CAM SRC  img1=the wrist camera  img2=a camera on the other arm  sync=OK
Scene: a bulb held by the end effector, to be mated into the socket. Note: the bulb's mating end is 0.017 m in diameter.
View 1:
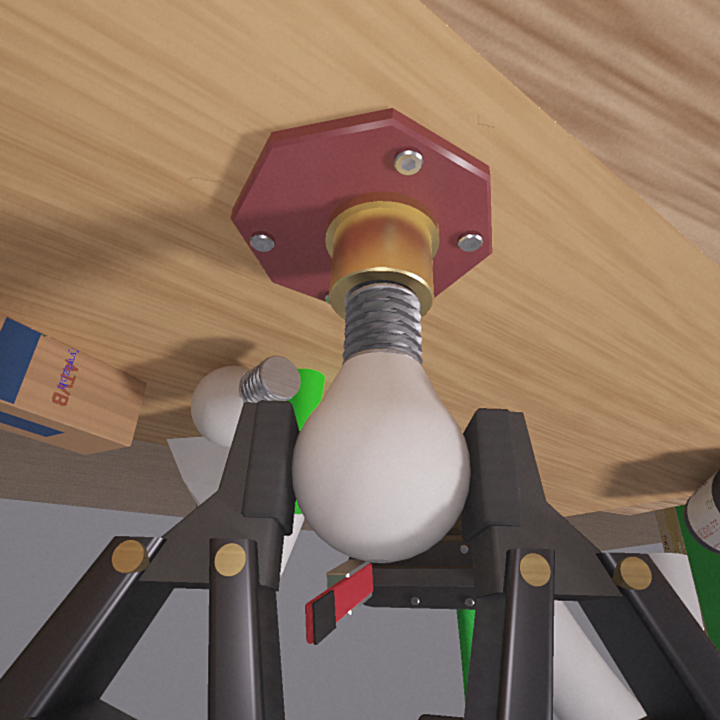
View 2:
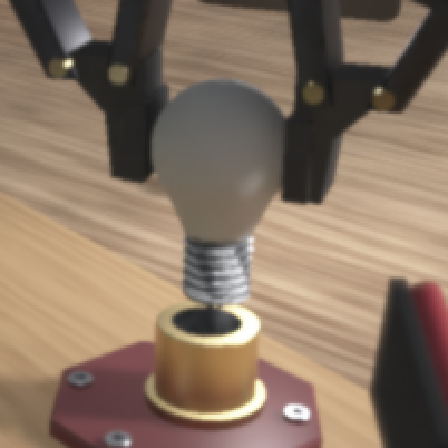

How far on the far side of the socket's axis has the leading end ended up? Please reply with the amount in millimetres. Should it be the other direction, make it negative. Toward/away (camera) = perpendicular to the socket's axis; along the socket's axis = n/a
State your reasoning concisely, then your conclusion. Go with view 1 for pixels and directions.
View 1: leading end at (383, 304), socket at (381, 302)
View 2: leading end at (215, 293), socket at (207, 321)
Let g be the gap along the axis, d the offset away from view 1's camera, and s the offset to the right in view 1
s ≈ 0.5 mm
In view 1 it looks 0.4 mm out along the axis: 0.82 g + 0.57 d = 0.4
In view 2 it looks 6.8 mm out along the axis: 0.91 g - 0.42 d - 0.09 s = 6.8
Solving: g = 4.7 mm, d = -6.1 mm
=> -6.1
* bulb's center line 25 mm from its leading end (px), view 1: (381, 408)
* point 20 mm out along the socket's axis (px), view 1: (379, 377)
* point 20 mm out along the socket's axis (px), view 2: (210, 244)
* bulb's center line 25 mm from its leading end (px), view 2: (219, 197)
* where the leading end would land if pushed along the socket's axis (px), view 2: (214, 311)
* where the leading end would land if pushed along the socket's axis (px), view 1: (383, 286)
